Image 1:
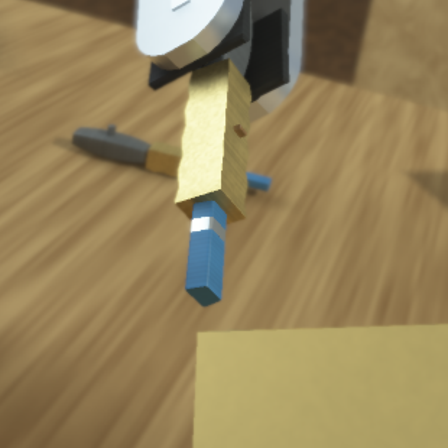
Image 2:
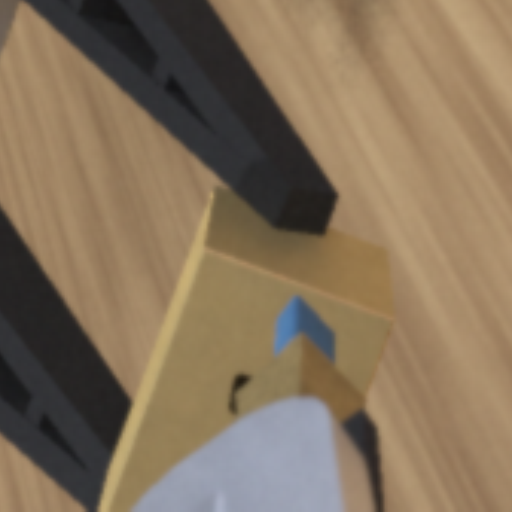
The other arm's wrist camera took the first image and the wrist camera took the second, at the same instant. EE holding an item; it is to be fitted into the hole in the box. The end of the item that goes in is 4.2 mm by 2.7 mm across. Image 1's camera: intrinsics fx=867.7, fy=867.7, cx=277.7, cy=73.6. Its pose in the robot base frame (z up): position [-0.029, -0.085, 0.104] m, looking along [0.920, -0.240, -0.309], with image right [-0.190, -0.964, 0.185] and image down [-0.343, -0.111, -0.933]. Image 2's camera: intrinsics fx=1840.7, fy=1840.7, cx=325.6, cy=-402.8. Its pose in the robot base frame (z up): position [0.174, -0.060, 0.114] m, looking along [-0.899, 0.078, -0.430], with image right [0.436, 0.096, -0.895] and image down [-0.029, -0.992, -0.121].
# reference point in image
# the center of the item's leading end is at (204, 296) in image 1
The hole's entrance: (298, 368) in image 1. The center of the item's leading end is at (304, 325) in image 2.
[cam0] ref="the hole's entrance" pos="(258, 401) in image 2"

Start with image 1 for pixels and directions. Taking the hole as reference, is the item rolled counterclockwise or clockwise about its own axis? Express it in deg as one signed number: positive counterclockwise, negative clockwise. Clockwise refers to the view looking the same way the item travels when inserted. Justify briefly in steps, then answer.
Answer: Across its tip, its midline runs from (193, 298) to (215, 293)
Matched to the hole, that would run from (191, 296) to (216, 296)
So it's rolled about 26° clockwise
Final answer: -26
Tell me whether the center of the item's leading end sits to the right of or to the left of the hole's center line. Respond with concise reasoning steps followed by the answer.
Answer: Tip at (204, 296), hole at (298, 368)
Gap along the axis ≈ 8.7 mm
Pushed straight in, it lands at (201, 372)
Its miss has a component of 97.2 px left
Scale that way ≈ 9.85 px/mm
Offset = 97.2 / 9.85 = 9.9 mm
Final answer: left
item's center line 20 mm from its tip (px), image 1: (215, 155)
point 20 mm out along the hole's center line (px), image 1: (290, 208)
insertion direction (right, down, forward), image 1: [0.03, 0.70, -0.71]
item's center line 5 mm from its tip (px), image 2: (302, 355)
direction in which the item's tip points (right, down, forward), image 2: [0.01, -0.02, 1.00]
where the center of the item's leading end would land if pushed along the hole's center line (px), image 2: (305, 282)
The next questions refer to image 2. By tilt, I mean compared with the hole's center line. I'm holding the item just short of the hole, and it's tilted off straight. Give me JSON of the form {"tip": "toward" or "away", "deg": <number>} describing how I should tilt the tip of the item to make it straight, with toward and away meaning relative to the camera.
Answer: {"tip": "away", "deg": 2}
